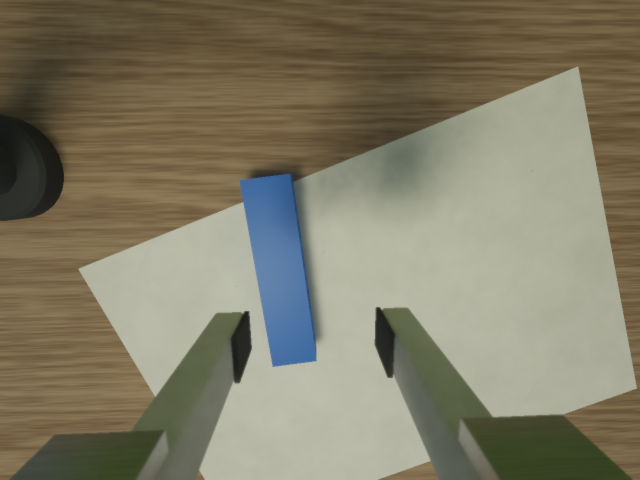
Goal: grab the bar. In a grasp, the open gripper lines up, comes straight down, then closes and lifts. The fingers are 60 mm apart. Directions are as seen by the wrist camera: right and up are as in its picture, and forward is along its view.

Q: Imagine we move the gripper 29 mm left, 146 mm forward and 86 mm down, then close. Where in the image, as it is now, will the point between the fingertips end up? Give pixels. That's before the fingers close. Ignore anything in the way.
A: [288, 368]

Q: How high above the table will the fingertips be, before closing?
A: 19 mm

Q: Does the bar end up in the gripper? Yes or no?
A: No

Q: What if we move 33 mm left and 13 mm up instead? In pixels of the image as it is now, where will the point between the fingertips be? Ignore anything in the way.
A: [244, 300]

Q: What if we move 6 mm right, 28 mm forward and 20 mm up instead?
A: [324, 278]

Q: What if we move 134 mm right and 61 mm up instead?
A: [590, 201]

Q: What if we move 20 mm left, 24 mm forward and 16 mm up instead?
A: [280, 286]
